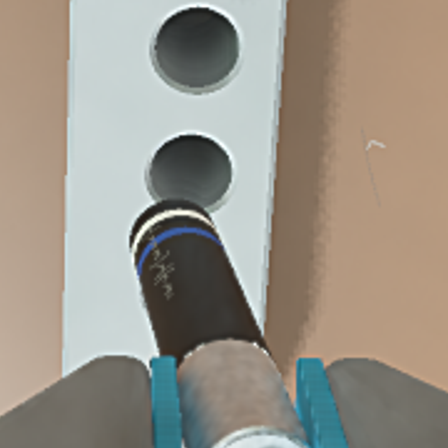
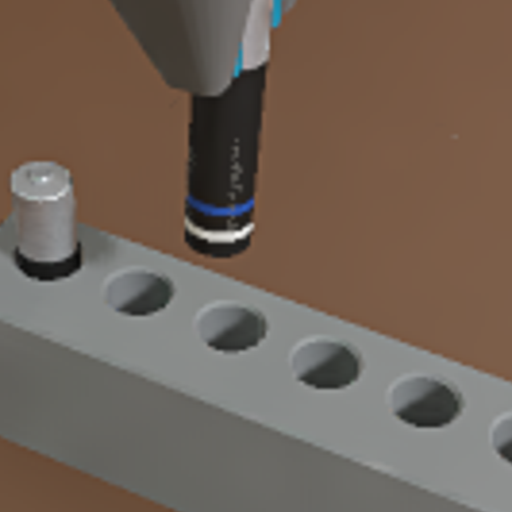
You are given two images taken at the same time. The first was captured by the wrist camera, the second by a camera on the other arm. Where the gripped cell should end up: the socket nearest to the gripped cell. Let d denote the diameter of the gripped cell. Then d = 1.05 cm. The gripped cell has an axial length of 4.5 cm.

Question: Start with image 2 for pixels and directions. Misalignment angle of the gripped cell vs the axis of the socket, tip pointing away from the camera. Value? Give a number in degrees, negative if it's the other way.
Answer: -7
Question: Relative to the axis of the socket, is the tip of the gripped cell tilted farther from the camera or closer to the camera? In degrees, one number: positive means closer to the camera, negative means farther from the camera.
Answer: 7
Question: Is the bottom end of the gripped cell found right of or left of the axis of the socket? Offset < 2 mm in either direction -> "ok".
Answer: Left
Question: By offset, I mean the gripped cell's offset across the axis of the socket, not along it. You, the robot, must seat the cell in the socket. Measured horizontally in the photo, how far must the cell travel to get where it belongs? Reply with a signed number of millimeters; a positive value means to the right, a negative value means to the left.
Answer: +2.5 mm
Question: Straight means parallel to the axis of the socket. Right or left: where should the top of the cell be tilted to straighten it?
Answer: left
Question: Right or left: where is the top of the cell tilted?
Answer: right
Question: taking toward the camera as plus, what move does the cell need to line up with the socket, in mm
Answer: -2.6 mm
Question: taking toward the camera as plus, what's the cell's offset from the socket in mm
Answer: +2.6 mm
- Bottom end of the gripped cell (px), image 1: (172, 237)
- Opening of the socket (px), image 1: (191, 174)
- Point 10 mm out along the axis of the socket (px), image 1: (195, 208)
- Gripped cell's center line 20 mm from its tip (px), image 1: (204, 328)
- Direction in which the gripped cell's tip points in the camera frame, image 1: [-0.07, -0.24, 0.97]
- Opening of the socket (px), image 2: (230, 325)
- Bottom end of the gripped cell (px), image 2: (217, 240)
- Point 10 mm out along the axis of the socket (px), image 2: (231, 280)
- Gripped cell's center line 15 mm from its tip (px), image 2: (223, 153)
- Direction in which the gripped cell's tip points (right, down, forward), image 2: [-0.09, 0.68, 0.73]
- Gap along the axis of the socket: 20.4 mm
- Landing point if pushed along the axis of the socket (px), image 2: (214, 335)
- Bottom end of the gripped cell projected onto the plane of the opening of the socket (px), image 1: (166, 166)
